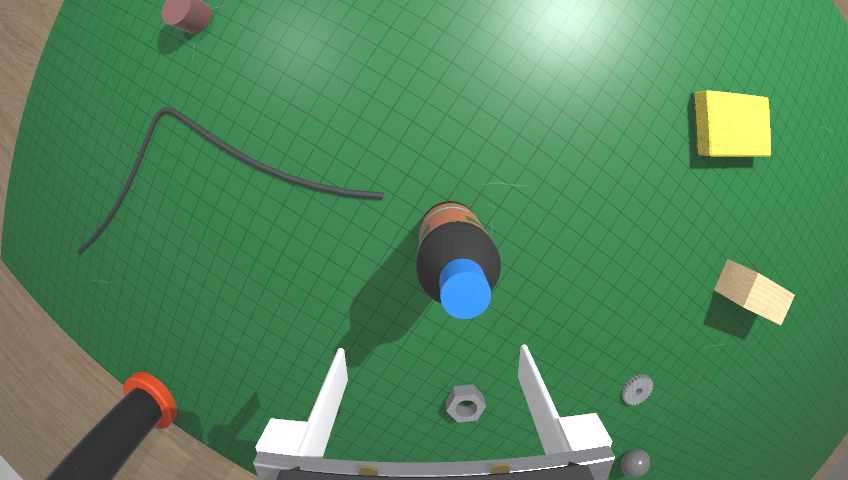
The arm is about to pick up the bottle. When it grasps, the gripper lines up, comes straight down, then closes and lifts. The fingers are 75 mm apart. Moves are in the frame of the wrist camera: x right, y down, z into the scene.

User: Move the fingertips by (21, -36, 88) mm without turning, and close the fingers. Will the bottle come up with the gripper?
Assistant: Yes

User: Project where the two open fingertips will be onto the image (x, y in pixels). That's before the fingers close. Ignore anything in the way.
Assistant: (403, 268) and (519, 265)

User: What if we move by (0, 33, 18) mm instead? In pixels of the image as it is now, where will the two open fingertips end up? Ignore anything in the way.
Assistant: (356, 415) and (506, 413)

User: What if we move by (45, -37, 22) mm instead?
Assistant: (448, 275) and (595, 270)

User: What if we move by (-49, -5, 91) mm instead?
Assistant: (301, 311) and (411, 312)

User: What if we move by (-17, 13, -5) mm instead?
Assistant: (308, 392) and (480, 393)

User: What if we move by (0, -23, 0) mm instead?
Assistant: (344, 313) and (520, 310)

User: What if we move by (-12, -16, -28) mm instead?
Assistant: (298, 344) and (505, 343)

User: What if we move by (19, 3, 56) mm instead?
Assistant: (397, 339) and (527, 335)

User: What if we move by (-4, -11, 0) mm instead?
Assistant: (336, 339) and (511, 337)
